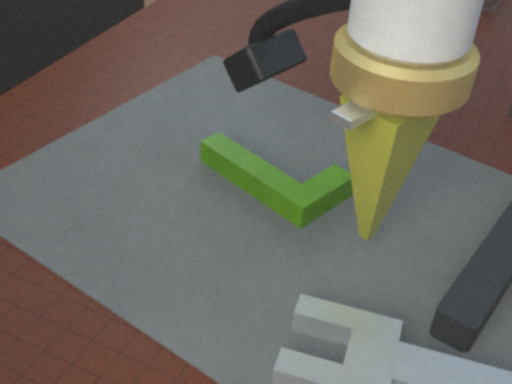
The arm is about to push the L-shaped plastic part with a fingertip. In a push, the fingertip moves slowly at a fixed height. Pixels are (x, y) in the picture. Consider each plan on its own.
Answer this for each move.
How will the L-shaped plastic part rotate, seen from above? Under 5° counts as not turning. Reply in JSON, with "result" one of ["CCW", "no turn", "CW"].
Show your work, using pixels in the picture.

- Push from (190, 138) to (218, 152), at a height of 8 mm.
Center of mass: (275, 180)
Looking along the push, its line passes 1 mm left of the center of mass.
That leaves almost no lever to turn it.
Answer: {"result": "no turn"}

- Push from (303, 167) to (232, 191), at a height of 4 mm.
Center of mass: (275, 180)
Looking along the push, its line passes 9 mm right of the center of mass.
Pushing on the right turns it counterclockwise.
Answer: {"result": "CCW"}

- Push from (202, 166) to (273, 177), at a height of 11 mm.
Center of mass: (275, 180)
The line of the push goes through the center of mass.
The fingertip meets that side 55° from head-on, so it slides along it, and the force ends up left of the center of mass.
That turns it clockwise.
Answer: {"result": "CW"}

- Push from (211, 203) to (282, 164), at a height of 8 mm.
Center of mass: (275, 180)
Looking along the push, its line passes 10 mm left of the center of mass.
Pushing on the left turns it clockwise.
Answer: {"result": "CW"}

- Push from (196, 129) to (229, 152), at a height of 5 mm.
Center of mass: (275, 180)
The line of the push goes through the center of mass.
That leaves almost no lever to turn it.
Answer: {"result": "no turn"}

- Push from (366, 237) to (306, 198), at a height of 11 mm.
Center of mass: (275, 180)
The line of the push goes through the center of mass.
That leaves almost no lever to turn it.
Answer: {"result": "no turn"}
